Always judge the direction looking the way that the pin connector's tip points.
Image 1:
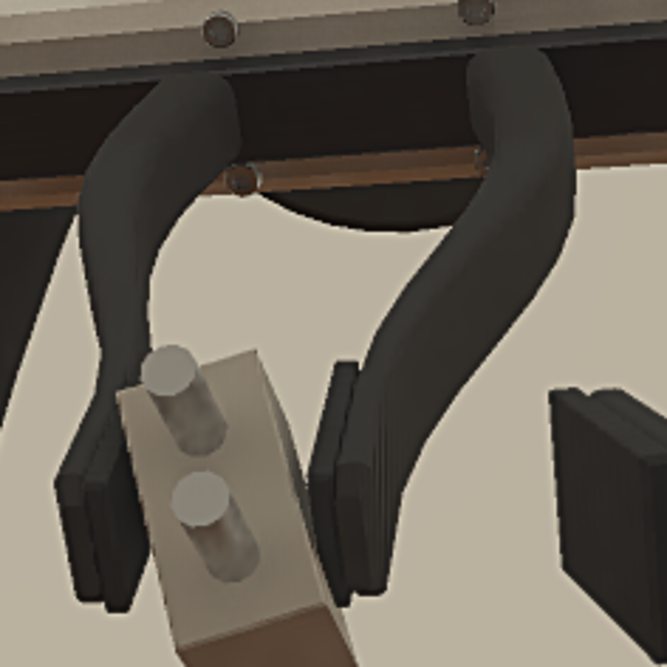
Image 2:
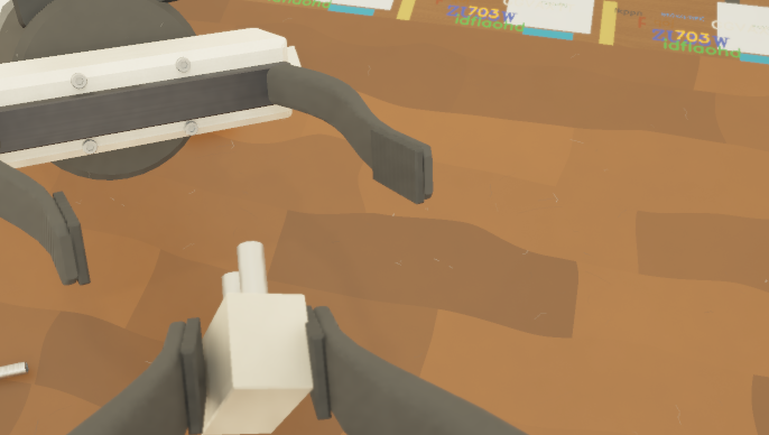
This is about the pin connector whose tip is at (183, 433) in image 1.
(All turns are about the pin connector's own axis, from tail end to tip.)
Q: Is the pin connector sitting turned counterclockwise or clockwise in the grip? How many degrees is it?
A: 16 degrees clockwise
